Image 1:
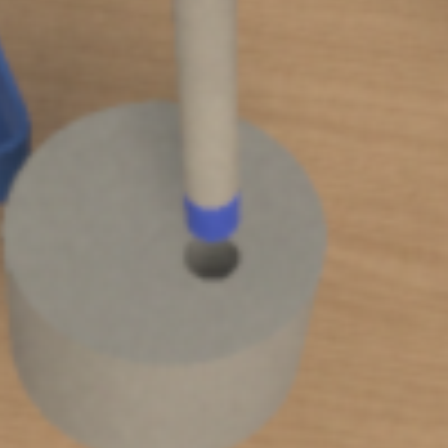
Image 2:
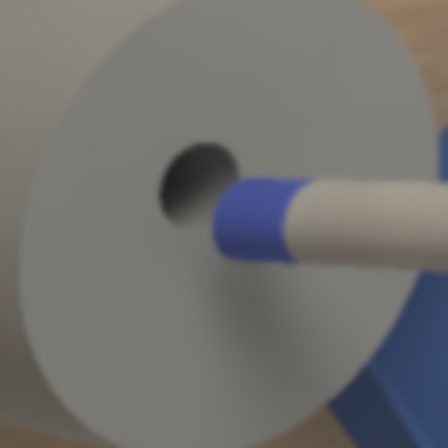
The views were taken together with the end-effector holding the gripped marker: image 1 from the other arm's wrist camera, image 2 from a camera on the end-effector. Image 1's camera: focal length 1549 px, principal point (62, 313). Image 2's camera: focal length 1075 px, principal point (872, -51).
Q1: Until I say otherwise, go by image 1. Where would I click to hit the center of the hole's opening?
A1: (211, 256)
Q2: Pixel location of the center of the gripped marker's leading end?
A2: (212, 221)
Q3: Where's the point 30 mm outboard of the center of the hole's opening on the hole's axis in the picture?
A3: (222, 175)
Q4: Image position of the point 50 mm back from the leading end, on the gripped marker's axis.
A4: (207, 74)
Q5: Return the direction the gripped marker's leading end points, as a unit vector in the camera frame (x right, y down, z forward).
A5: [0.10, 0.53, 0.84]
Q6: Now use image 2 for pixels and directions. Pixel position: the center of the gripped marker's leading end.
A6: (240, 219)
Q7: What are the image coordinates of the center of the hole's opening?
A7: (200, 185)
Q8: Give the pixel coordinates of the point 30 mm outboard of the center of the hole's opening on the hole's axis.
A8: (355, 200)
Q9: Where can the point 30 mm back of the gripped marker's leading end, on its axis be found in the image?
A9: (414, 225)
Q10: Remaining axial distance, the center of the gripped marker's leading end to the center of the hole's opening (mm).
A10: 7 mm
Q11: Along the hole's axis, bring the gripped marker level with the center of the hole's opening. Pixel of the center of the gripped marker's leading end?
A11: (208, 215)
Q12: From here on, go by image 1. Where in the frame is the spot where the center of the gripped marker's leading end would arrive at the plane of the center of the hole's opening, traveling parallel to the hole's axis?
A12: (210, 239)
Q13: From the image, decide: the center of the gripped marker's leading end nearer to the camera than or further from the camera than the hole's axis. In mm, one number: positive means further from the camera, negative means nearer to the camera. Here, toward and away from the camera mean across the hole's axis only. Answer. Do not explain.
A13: 5
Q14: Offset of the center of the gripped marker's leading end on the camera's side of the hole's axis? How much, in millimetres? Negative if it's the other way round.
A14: -5
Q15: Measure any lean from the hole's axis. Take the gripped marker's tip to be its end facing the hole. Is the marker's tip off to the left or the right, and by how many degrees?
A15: The right, 5°
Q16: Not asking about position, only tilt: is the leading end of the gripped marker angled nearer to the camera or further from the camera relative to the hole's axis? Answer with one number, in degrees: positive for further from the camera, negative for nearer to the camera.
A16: 1
